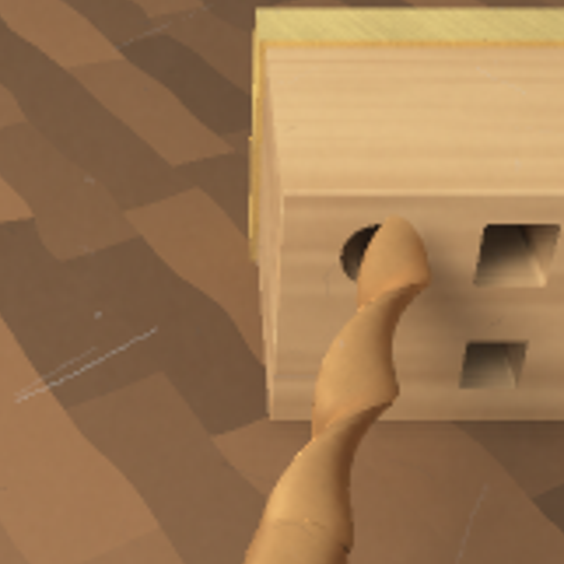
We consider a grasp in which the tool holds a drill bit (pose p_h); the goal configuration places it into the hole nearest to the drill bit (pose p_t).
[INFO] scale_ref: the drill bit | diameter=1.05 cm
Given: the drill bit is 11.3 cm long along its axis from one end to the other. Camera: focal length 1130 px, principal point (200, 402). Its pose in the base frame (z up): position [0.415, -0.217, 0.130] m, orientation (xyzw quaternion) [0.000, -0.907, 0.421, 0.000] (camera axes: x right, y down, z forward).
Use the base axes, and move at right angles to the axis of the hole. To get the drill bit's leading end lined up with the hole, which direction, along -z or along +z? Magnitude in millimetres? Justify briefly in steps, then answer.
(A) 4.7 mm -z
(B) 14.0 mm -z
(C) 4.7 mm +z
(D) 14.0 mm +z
Move right ≈ -4.7 mm, along [-0.95, 0.00, 0.30]
Move to the far side ≈ 3.5 mm, along [-0.30, 0.00, -0.95]
z: -4.7 × 0.3 + 3.5 × -0.95 = -4.7 mm
So: A
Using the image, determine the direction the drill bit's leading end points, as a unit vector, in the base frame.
[-0.31, -0.95, 0.02]
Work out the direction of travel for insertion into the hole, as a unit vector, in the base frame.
[0.00, -1.00, 0.00]
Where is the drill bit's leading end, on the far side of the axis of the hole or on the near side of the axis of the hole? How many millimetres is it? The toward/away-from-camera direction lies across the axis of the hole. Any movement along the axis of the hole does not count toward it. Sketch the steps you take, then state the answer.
Leading end at (406, 243), hole at (377, 256)
Gap along the axis ≈ 4.1 mm
Pushed straight in, it lands at (402, 229)
Its miss has a component of 19.6 px to the near side
Scale that way ≈ 5.53 px/mm
Offset = 19.6 / 5.53 = 3.5 mm
So: Near side, 3.5 mm
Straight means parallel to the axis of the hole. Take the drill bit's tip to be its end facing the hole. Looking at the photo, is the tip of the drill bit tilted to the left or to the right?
To the right.
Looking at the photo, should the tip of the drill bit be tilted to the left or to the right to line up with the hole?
To the left.
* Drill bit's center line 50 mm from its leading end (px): (328, 470)
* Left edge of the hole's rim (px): (341, 265)
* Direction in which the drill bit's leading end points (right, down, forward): [0.31, -0.63, 0.71]
